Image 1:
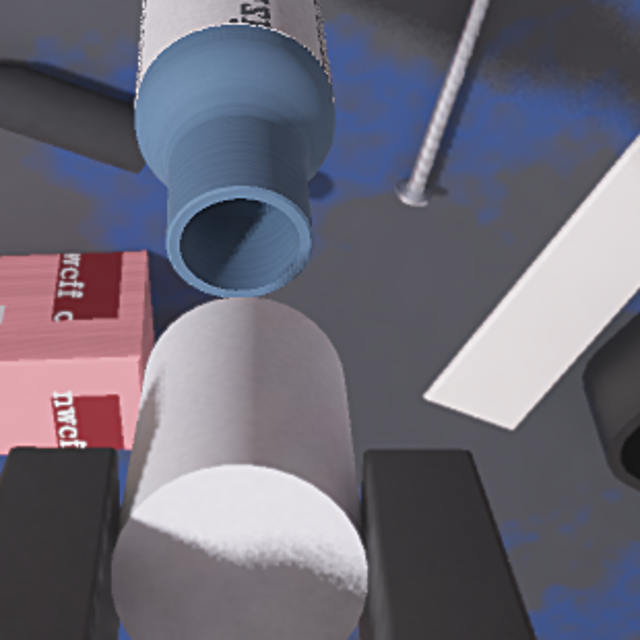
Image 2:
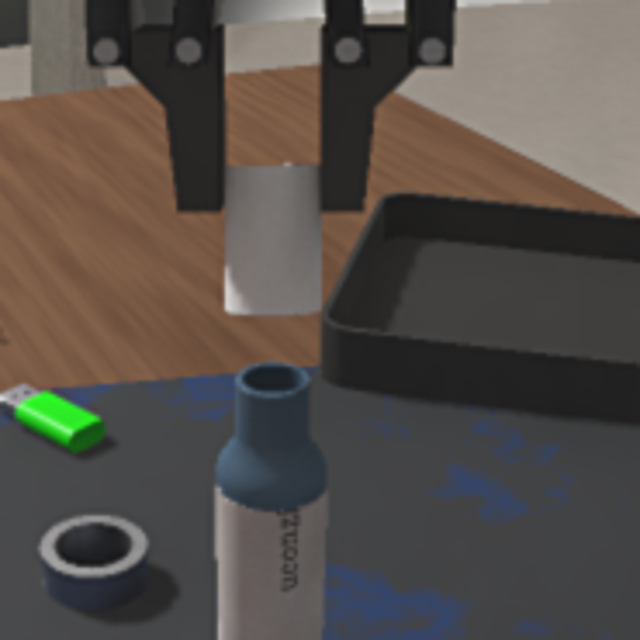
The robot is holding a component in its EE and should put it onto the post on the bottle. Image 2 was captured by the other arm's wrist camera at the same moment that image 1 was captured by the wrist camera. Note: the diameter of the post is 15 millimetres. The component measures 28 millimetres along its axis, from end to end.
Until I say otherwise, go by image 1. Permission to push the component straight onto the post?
Not yet. Tilt the component's back end 19° away from the camera, pivoting on its leading end. Move the component 3.0 mm towards the camera. Then slide it straight on.
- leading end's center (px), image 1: [244, 388]
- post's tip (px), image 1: [239, 245]
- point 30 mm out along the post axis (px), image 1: [248, 488]
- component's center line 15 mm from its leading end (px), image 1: [241, 479]
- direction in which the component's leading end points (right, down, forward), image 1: [0.01, -0.23, 0.97]
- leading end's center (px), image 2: [273, 310]
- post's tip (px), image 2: [273, 378]
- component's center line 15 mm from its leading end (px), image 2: [272, 232]
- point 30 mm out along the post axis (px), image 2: [275, 238]
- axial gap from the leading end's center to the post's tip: 16.3 mm
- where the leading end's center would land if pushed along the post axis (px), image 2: [272, 385]
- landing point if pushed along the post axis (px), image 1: [240, 267]
